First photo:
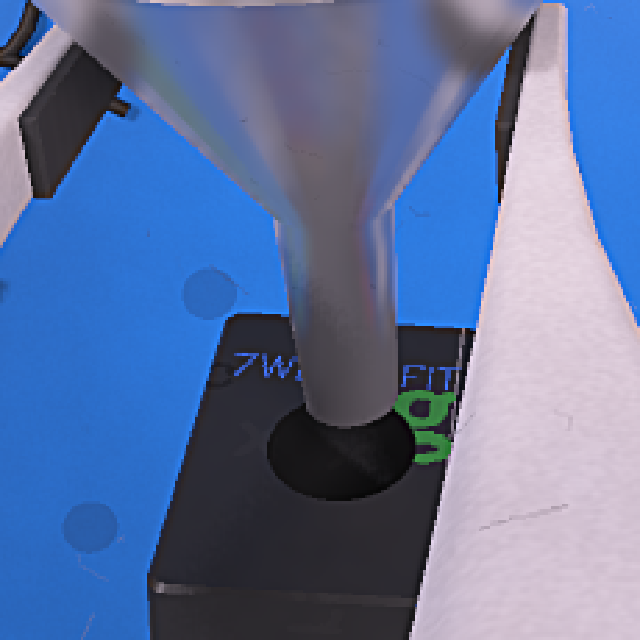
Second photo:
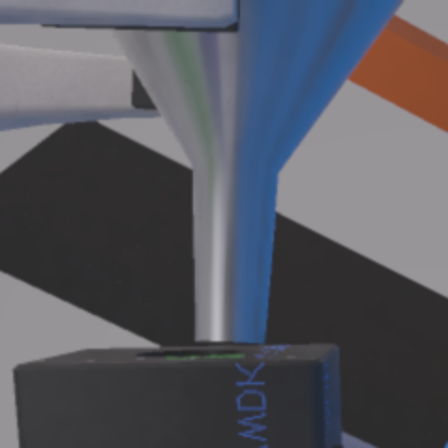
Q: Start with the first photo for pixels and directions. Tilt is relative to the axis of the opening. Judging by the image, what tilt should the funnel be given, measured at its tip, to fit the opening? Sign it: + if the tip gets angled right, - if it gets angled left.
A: -6°
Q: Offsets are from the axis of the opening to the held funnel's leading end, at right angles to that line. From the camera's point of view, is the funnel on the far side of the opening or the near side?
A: The far side
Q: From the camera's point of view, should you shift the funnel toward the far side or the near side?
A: The near side
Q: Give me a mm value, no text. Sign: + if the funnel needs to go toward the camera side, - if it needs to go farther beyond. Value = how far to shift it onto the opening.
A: 6
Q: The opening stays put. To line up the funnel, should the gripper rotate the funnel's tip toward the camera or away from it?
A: Rotate the tip 4° away from the camera.
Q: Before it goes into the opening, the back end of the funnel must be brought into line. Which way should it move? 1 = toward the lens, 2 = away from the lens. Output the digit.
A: 1
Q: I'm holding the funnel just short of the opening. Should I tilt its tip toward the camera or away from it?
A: Away from the camera.
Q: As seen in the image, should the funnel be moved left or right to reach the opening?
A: Left
